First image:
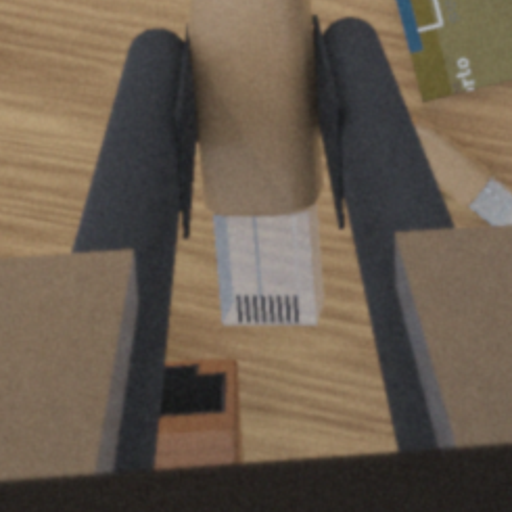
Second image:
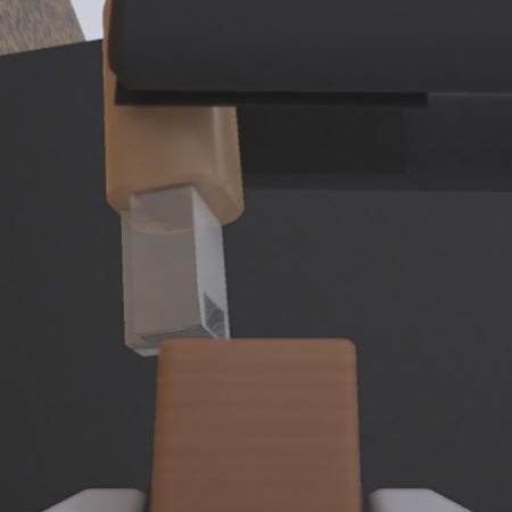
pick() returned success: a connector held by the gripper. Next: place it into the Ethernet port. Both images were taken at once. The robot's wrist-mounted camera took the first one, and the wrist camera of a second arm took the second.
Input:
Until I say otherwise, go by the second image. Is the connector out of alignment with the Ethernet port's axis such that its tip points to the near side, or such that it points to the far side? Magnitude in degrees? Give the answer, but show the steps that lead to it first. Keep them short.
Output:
Tip at [185, 344]
20 mm back along its center line: [175, 167]
If it were straight, that would be at [191, 168]
The difference has a component of 1.4 px to the near side
At about 4.11 px/mm, that's 1.4 / 4.11 = 0.3 mm
Its rear end leans asin(0.3 / 20) = 1° that way, so its tip points to the far side
So: Far side, 1°
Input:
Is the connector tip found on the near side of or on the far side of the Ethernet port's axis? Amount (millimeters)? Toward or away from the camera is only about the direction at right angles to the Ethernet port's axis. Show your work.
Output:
The second image: tip at [185, 344], Ethernet port at [258, 363]
The first image: tip at [274, 314], Ethernet port at [169, 395]
Let g be the gap along the axis, d the offset away from the second image's camera, and s the offset to the right in the second image
s ≈ -6.9 mm
In the second image it looks 1.9 mm out along the axis: 0.97 g - 0.25 d - 0.01 s = 1.9
In the first image it looks 13.5 mm across the axis (right is positive): 1.0 d - 0.03 s = 13.5
Solving: g = 5.3 mm, d = 13.3 mm
So: Far side, 13.3 mm
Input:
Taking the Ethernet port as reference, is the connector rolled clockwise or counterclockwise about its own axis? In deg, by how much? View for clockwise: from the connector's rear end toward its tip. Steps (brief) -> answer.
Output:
Across its tip, its midline runs from [143, 350] to [226, 338]
Matched to the Ethernet port, that would run from [141, 348] to [228, 341]
So it's rolled about 12° clockwise
So: Clockwise, 12°
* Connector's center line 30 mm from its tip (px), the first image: [255, 78]
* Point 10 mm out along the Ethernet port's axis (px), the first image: [163, 319]
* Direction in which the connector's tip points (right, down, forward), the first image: [0.07, 0.99, 0.14]
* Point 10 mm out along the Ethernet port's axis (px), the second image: [259, 255]
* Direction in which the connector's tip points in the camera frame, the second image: [0.09, 0.93, -0.36]
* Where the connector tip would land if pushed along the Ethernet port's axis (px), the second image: [183, 395]
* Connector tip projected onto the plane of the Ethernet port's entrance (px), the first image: [276, 352]
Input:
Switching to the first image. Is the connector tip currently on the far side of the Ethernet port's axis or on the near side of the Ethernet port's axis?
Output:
Far side
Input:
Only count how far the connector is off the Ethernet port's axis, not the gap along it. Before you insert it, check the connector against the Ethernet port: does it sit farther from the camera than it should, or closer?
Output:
Farther
